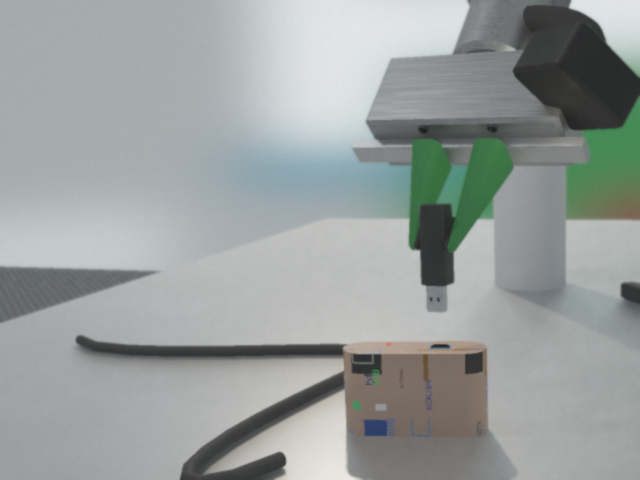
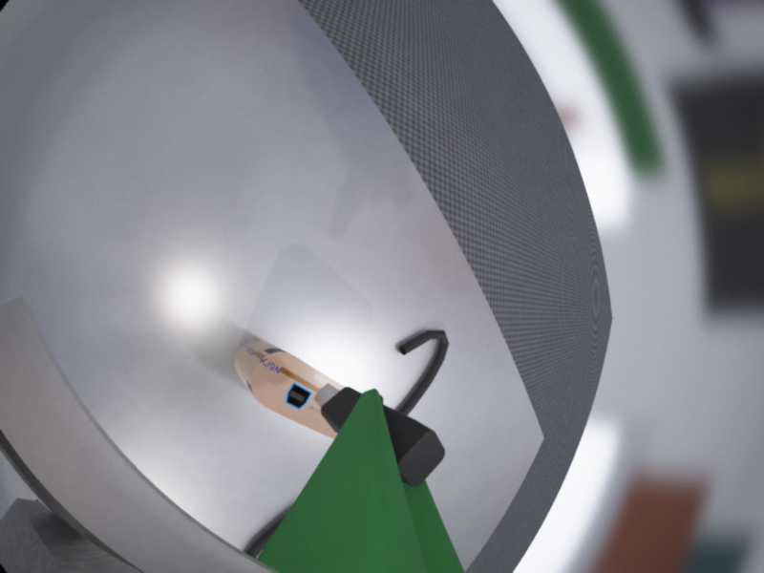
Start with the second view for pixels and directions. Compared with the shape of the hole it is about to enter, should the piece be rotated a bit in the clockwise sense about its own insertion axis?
No
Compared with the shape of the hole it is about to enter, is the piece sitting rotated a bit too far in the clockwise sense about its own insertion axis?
Yes
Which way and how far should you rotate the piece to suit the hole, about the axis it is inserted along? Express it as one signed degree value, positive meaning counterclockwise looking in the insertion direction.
+23°
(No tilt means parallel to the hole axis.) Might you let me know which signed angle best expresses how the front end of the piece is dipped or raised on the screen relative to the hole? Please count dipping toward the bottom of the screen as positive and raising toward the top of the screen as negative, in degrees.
-2°
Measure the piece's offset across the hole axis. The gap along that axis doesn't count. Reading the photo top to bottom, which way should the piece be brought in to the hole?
Toward the bottom
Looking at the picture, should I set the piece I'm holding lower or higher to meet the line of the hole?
lower
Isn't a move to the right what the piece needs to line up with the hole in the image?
No
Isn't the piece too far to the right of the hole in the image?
Yes
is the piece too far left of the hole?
no
